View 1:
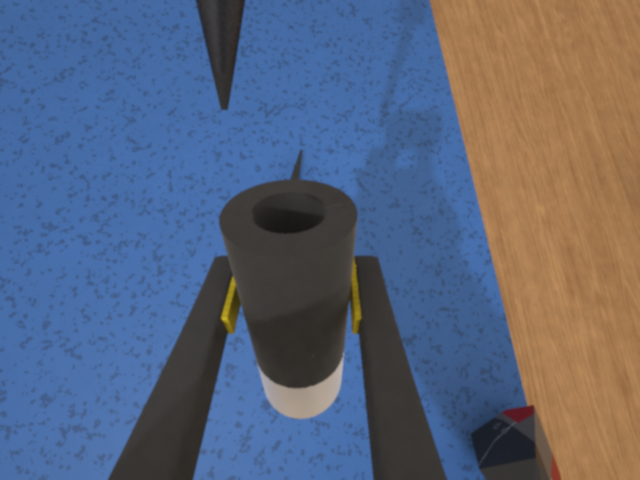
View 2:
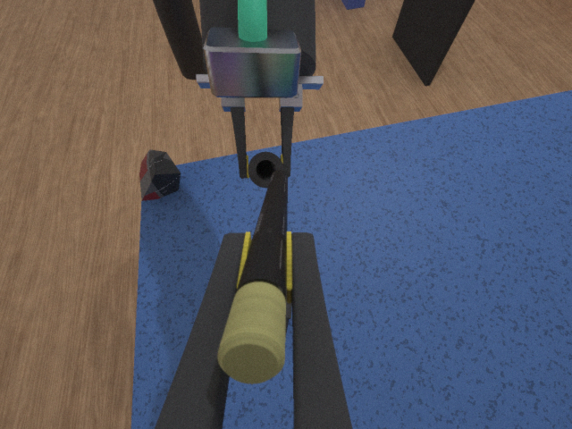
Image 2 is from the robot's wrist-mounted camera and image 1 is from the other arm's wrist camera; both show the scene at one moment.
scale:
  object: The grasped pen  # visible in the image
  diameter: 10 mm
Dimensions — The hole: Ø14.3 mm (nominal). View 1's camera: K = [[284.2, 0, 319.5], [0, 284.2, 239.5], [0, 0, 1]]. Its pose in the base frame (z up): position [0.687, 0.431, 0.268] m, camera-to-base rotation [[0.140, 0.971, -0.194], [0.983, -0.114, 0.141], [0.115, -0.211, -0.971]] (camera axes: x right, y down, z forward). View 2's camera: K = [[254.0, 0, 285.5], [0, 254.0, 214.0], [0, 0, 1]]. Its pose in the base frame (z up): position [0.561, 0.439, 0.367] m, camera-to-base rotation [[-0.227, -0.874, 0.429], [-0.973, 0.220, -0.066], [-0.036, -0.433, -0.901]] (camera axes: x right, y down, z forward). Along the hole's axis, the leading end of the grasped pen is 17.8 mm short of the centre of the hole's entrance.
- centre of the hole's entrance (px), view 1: (289, 210)
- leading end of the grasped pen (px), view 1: (224, 109)
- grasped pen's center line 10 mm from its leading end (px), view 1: (221, 28)
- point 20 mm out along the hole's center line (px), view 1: (280, 94)
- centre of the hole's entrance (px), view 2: (266, 170)
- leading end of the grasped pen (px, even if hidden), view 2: (280, 171)
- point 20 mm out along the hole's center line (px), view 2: (267, 171)
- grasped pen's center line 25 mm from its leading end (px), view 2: (279, 180)
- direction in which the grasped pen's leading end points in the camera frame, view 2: [0.01, -0.36, 0.93]
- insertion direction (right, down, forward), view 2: [-0.12, -0.22, 0.97]
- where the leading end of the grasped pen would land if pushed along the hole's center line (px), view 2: (278, 170)
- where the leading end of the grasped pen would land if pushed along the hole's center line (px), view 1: (244, 209)
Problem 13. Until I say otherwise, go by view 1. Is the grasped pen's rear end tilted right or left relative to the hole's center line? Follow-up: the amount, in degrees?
8.9° right
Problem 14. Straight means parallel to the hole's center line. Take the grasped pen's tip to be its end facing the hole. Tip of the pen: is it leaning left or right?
Left.
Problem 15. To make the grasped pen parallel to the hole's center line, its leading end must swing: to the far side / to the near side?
far side
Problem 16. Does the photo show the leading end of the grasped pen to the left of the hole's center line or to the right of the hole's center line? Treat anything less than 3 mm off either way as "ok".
left
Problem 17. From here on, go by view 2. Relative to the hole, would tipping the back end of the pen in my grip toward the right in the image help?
Yes
